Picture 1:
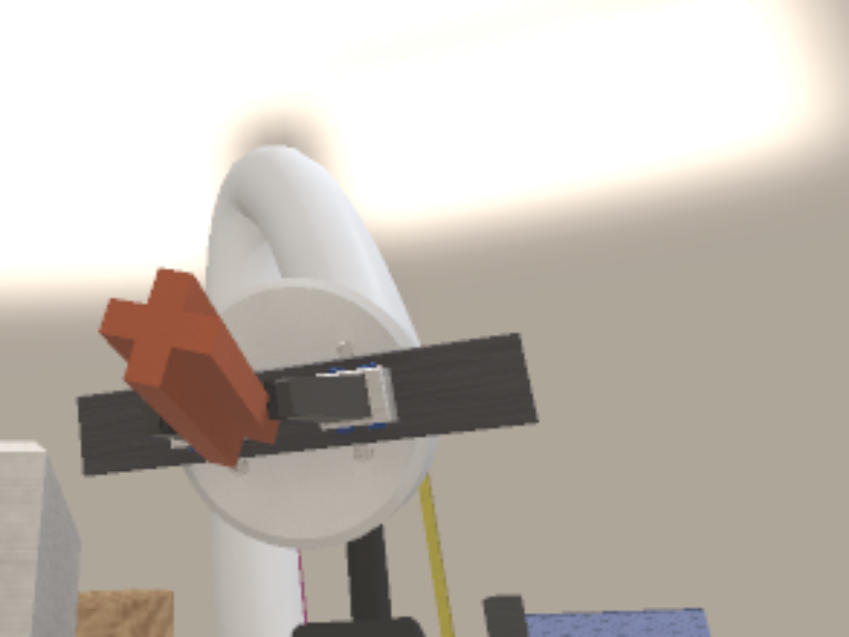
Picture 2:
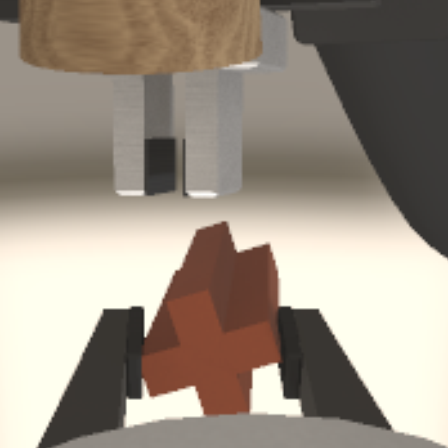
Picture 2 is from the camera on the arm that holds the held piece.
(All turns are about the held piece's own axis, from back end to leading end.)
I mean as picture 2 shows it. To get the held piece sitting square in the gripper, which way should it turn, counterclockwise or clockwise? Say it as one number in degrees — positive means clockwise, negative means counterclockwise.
18
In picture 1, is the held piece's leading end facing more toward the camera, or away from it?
Toward
